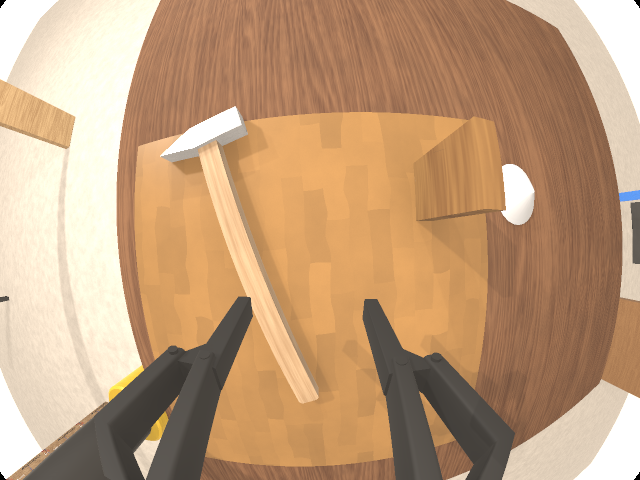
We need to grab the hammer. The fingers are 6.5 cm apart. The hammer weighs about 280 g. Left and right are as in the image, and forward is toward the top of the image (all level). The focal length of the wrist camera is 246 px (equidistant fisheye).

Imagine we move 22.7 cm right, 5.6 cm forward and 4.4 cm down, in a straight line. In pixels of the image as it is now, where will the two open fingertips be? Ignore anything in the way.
(516, 221) and (552, 224)

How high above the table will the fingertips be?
2.6 cm

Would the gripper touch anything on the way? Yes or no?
No

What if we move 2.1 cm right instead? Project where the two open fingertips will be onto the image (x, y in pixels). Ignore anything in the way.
(286, 308) and (396, 307)
